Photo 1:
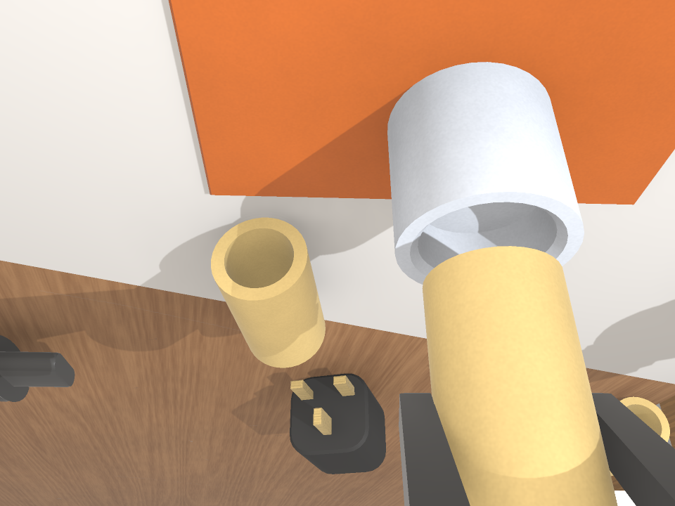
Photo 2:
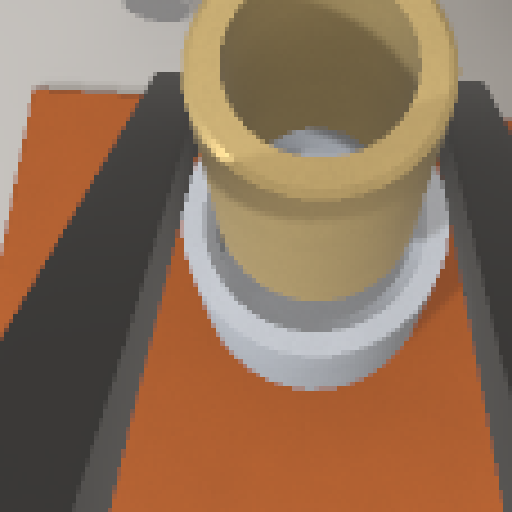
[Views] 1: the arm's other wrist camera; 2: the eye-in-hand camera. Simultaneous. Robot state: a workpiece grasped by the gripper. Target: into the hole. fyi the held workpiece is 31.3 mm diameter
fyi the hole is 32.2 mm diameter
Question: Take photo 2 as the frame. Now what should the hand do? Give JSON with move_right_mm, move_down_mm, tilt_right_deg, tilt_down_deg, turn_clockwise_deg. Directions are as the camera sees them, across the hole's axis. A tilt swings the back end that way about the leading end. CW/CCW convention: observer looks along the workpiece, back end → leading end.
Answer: {"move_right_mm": -0.1, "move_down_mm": 0.5, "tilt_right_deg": 0, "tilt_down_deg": 0, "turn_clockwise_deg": 0}
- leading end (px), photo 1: (491, 283)
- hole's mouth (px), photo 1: (487, 248)
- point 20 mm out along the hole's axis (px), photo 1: (499, 325)
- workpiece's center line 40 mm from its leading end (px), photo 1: (520, 464)
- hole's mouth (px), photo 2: (315, 216)
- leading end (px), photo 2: (316, 197)
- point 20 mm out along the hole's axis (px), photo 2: (316, 180)
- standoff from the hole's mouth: 9.2 mm
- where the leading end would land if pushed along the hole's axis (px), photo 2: (316, 213)
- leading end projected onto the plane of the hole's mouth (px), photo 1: (486, 249)

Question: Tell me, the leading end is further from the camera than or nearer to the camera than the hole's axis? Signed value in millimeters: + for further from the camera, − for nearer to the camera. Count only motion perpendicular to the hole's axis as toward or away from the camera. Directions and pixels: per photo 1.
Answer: +0.4
